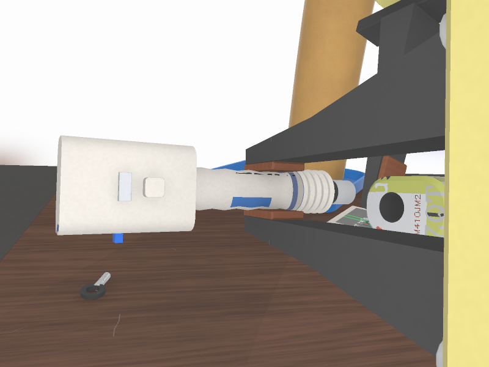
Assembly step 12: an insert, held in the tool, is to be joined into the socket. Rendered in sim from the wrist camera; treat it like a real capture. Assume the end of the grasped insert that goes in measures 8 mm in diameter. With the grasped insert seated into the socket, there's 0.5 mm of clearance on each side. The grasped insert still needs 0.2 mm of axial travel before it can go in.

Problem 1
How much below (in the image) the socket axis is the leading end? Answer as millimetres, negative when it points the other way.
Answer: -4.6
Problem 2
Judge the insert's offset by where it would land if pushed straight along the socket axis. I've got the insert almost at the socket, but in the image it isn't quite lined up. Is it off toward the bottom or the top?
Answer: top
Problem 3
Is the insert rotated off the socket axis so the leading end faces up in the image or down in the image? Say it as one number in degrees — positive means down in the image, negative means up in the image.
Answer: 0
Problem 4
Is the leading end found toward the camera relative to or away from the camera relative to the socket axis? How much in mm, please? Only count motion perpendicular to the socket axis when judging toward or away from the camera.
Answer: 17.9 mm away
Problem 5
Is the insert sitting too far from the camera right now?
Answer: Yes
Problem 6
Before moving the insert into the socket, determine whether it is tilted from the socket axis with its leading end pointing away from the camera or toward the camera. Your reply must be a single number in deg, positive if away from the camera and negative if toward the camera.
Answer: 0
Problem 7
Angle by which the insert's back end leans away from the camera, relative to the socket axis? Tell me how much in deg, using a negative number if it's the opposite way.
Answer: 0
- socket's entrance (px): [391, 207]
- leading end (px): [347, 192]
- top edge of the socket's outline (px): [391, 192]
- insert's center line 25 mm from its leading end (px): [286, 190]
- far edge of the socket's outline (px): [379, 206]
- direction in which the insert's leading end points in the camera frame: [0.87, 0.03, 0.49]
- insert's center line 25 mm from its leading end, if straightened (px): [286, 191]
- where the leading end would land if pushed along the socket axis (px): [347, 192]
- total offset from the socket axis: 18.4 mm
